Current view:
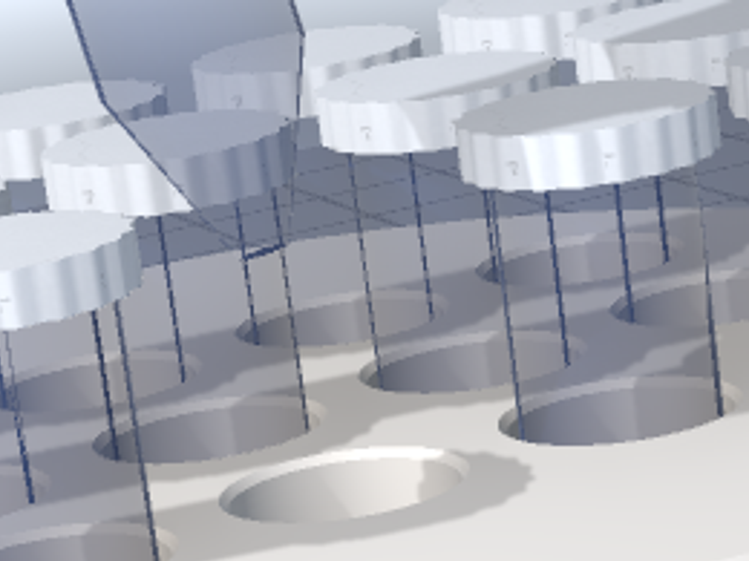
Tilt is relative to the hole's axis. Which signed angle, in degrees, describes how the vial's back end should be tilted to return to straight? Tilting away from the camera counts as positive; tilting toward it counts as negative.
-5°
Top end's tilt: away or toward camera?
away
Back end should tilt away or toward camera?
toward
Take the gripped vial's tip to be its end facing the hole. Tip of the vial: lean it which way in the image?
Left
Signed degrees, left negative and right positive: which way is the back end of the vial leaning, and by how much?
-10°
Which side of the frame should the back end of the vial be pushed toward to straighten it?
Right
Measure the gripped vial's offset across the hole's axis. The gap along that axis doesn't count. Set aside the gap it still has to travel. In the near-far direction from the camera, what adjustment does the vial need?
Move it nearer the camera.
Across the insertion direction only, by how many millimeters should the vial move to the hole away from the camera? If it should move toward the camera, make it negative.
-4.0 mm
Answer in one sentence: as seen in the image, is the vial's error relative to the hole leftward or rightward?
Its error is leftward.
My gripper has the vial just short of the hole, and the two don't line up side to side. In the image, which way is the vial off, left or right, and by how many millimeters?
Left, 5.2 mm
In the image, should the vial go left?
No
